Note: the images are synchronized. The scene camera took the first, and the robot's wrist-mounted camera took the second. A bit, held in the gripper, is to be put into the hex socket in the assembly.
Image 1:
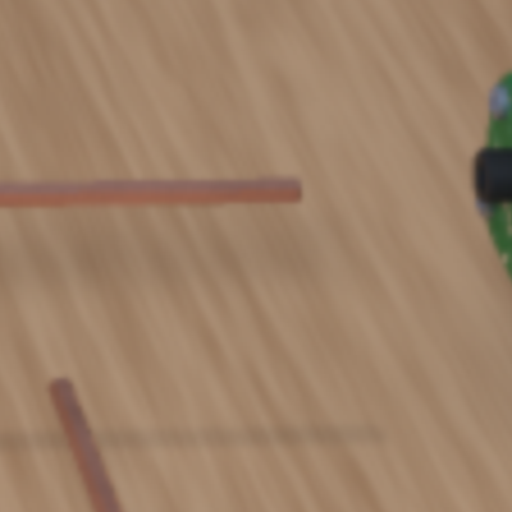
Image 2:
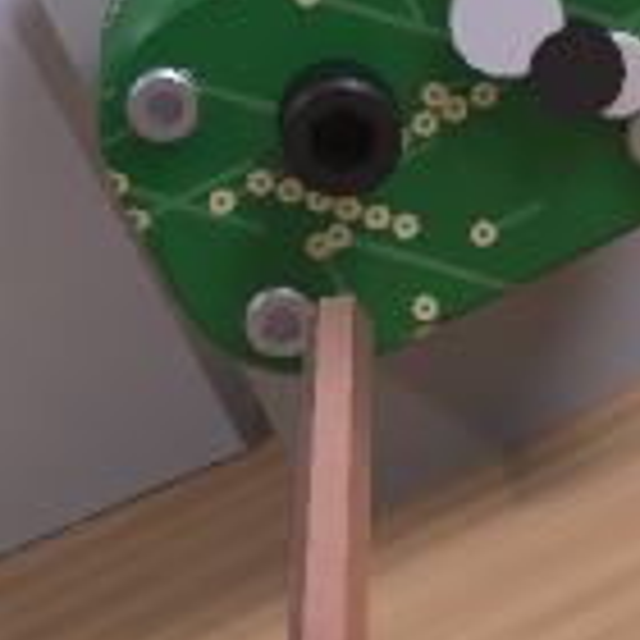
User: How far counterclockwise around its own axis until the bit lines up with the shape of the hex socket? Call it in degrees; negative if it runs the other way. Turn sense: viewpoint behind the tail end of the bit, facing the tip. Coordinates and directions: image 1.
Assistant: 22.4

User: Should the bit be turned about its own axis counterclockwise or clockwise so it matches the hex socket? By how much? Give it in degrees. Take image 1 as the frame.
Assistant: Counterclockwise, 22.4°

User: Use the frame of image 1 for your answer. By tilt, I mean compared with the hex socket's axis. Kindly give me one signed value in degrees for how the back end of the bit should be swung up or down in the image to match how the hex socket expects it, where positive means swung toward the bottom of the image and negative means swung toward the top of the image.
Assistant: +2.2°

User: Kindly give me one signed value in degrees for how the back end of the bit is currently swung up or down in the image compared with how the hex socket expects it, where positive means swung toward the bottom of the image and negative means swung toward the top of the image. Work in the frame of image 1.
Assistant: -2.2°

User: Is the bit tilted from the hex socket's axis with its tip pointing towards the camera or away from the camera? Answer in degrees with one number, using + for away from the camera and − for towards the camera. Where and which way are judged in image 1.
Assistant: -3.3

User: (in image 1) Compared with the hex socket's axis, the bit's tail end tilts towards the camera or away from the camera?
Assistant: Away

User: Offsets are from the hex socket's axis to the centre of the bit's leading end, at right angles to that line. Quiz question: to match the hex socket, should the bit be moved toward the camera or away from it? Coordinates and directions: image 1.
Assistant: Toward it

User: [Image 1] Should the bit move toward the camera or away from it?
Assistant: toward
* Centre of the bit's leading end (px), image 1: (299,190)
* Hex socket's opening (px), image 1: (479,177)
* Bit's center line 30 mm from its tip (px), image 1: (80,193)
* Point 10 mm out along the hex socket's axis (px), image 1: (408,181)
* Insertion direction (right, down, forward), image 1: [0.99, -0.05, 0.15]
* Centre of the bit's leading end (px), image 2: (339,321)
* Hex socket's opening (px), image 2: (342,141)
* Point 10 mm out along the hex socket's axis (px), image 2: (350,188)
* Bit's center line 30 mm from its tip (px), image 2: (331,540)
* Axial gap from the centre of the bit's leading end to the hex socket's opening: 24.3 mm
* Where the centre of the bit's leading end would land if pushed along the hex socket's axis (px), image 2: (319,194)
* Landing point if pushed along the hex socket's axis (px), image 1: (472,181)
